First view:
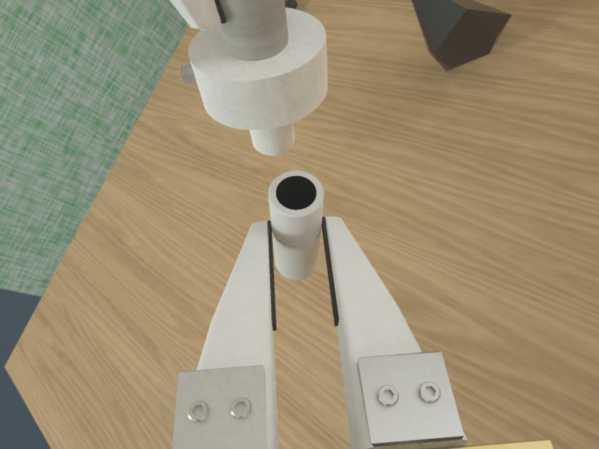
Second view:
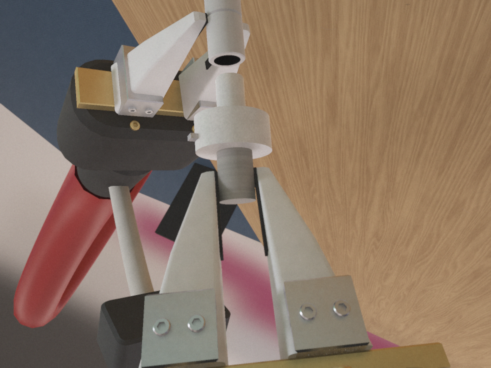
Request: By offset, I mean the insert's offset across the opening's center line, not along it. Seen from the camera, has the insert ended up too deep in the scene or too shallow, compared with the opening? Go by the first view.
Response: Too deep
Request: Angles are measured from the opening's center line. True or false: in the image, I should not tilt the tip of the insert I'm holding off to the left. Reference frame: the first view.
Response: False
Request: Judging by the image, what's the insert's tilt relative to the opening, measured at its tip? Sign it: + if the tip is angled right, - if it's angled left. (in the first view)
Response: 4°
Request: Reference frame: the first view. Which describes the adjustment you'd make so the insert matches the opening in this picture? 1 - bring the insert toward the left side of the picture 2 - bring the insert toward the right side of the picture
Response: 2
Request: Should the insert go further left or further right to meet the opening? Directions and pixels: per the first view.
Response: right
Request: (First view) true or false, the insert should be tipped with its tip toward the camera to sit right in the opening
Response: false
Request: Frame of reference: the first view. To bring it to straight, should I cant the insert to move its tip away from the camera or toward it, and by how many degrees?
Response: Tip away from the camera, 5°
